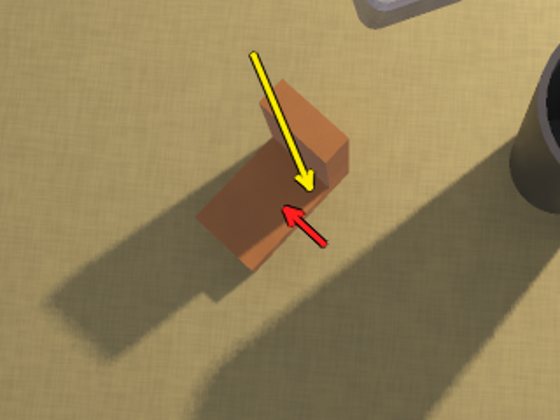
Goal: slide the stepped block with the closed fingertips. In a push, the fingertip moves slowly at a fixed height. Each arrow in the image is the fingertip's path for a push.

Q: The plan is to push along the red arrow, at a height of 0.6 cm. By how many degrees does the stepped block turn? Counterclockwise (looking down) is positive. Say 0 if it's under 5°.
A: -22
